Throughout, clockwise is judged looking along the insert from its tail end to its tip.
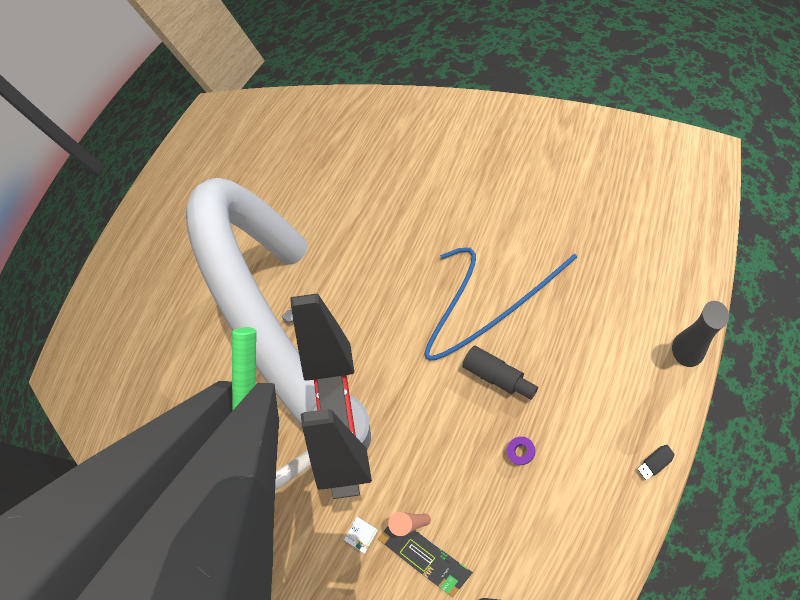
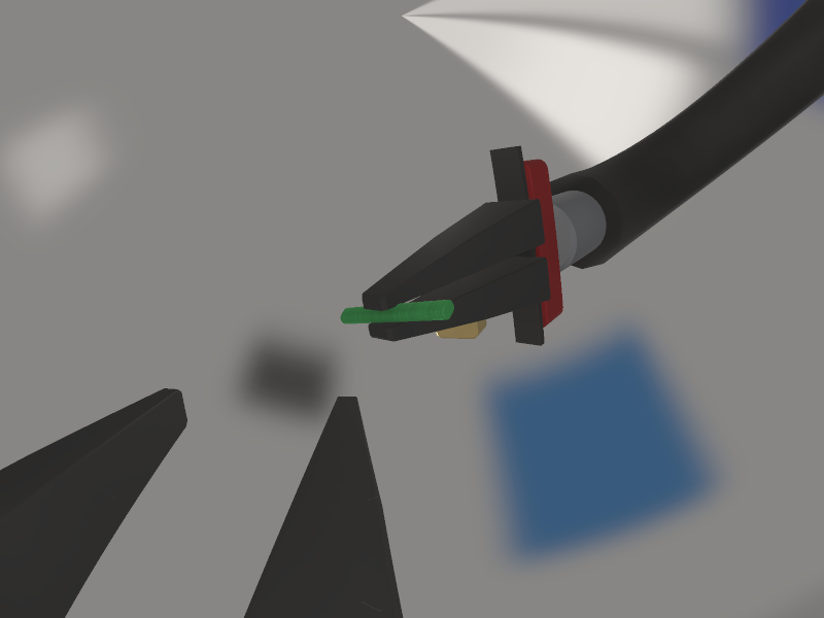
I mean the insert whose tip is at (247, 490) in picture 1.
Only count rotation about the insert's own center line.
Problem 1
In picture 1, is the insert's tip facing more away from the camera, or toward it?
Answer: Away
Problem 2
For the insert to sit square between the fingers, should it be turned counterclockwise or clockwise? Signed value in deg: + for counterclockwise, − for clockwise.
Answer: 28
